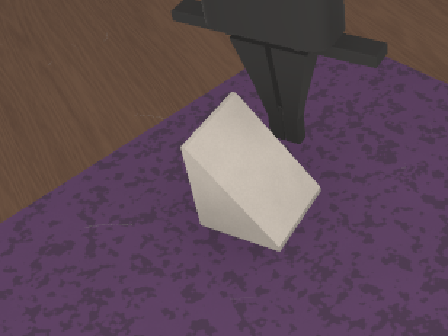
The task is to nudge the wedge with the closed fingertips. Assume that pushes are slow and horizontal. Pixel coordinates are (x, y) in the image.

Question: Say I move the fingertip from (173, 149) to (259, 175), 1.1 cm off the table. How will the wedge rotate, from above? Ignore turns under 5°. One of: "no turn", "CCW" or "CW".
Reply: CW
